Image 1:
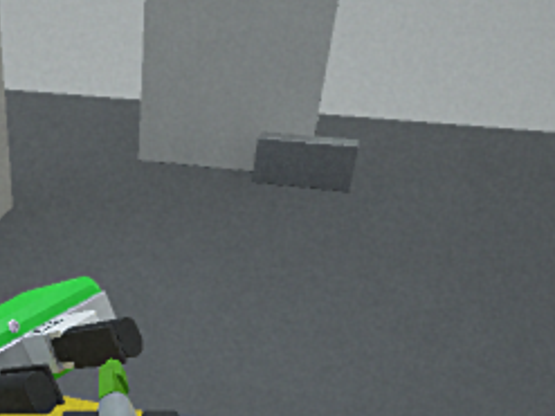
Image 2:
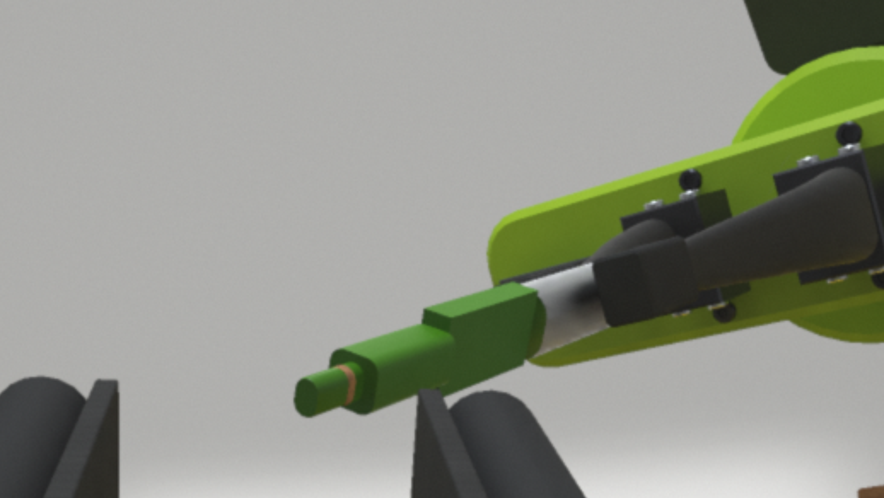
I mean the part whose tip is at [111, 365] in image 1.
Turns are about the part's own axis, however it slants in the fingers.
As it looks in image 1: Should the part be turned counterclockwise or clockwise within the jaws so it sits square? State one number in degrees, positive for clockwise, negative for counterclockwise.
29
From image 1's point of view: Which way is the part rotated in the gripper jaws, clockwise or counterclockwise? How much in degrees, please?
Counterclockwise, 29°
